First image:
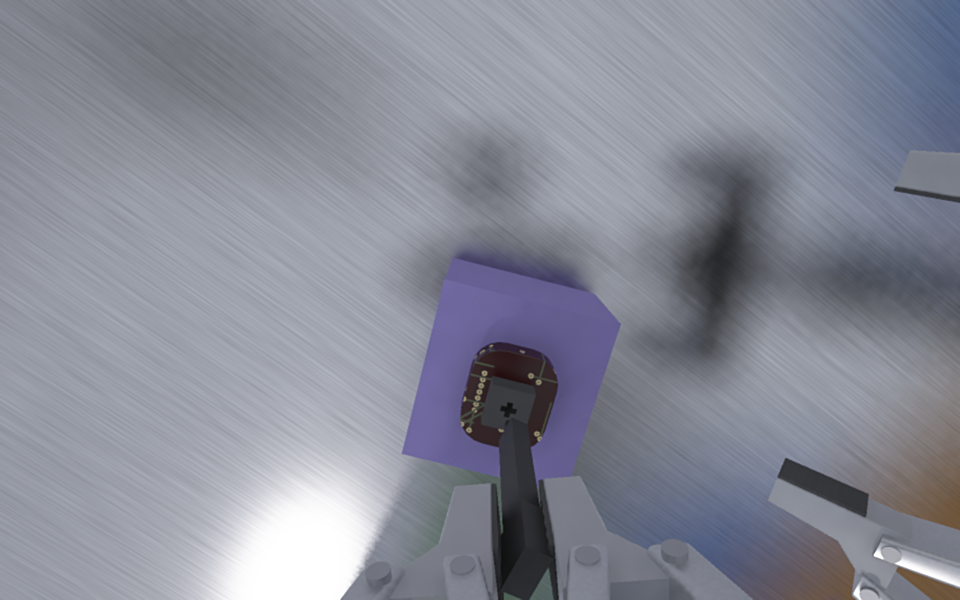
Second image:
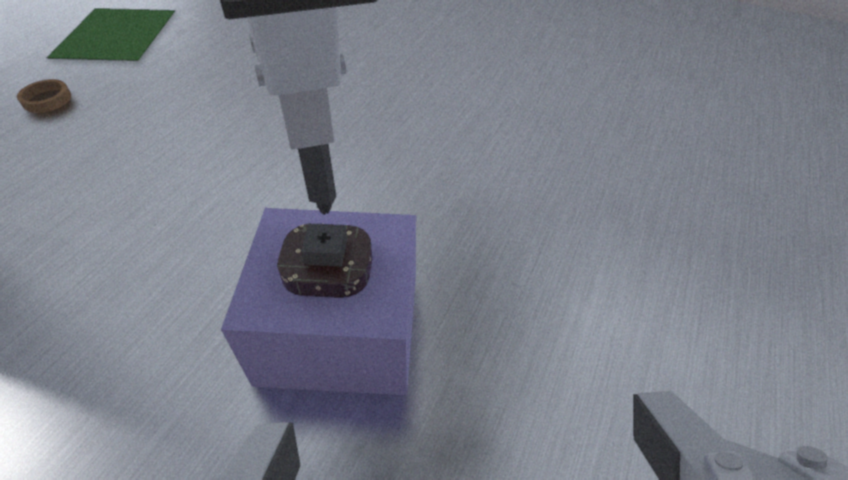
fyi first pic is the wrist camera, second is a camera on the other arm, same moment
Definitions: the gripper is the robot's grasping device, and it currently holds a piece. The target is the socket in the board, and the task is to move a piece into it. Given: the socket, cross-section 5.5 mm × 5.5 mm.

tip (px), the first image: [511, 422]
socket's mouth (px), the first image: [508, 410]
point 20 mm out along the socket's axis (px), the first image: [511, 438]
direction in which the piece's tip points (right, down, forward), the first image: [0.02, -0.23, 0.97]
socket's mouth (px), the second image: [323, 237]
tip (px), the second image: [325, 212]
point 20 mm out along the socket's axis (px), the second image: [316, 200]
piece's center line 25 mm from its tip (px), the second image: [315, 159]
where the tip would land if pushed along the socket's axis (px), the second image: [330, 238]
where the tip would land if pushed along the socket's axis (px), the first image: [510, 403]
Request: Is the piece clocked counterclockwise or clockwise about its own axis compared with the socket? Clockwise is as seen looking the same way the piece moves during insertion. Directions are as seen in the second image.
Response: clockwise
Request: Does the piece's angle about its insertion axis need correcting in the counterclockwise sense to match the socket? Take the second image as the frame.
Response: Yes.
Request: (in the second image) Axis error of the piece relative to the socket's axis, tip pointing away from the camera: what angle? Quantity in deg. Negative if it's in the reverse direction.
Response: 0
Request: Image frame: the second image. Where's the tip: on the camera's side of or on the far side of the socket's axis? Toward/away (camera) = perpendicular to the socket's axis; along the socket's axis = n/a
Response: camera's side
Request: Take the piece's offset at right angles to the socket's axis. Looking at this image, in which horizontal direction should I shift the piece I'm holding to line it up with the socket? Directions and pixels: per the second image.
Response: To the left.
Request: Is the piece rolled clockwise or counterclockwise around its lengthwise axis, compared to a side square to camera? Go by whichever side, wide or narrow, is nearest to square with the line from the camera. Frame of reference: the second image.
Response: clockwise
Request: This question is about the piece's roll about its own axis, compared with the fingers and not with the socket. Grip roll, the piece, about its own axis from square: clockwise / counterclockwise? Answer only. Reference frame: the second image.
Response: clockwise
